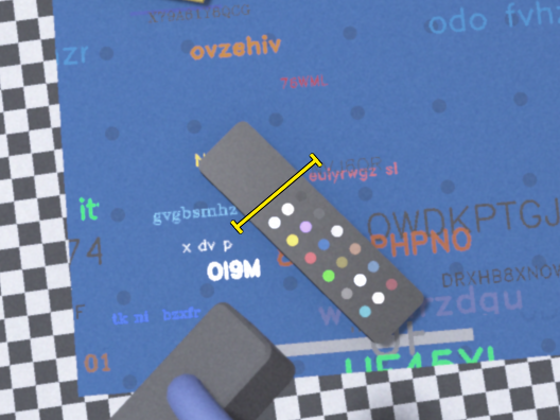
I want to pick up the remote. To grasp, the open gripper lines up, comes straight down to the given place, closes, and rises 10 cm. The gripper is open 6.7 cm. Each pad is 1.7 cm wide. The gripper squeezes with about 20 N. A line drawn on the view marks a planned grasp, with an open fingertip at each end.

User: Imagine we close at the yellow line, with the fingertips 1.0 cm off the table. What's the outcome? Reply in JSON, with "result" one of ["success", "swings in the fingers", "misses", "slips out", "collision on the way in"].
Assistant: {"result": "success"}
